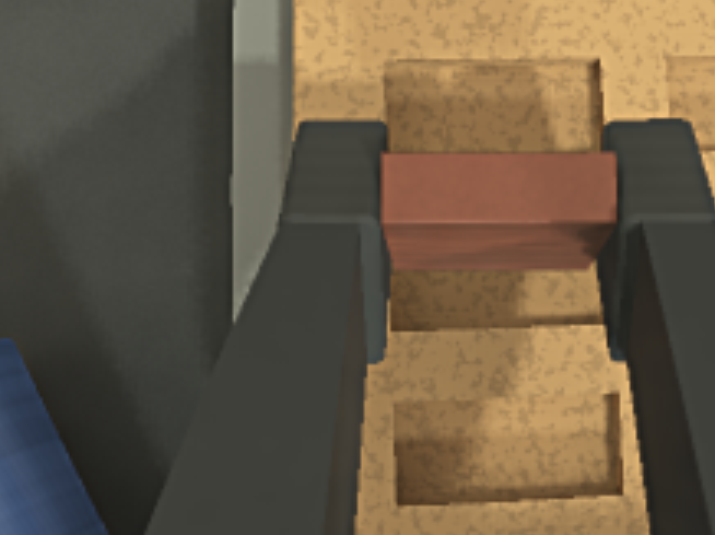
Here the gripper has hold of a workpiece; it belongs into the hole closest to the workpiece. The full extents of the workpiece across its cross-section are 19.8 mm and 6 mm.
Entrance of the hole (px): (502, 276)
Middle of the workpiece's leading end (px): (491, 242)
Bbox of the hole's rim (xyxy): [387, 221, 616, 331]
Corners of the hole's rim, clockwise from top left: (387, 228), (610, 221), (616, 323), (390, 331)
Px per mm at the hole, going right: 8.9
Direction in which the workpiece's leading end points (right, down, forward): [0.00, 0.33, 0.95]
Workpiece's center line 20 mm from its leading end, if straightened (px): (516, 215)

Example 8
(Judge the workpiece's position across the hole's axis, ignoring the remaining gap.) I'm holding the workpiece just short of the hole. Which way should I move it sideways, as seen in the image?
Right.

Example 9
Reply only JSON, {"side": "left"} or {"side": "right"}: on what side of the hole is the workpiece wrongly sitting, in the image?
{"side": "left"}

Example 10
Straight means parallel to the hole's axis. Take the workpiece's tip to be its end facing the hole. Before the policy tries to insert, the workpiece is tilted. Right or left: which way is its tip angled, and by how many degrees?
Right, 4 degrees

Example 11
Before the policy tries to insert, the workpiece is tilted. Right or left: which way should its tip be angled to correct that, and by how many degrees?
Left, 4 degrees

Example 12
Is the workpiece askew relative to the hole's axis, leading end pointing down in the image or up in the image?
Down

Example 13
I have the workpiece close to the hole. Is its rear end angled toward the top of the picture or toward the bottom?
Top

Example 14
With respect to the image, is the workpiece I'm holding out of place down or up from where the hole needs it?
up

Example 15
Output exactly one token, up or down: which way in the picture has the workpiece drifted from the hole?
up
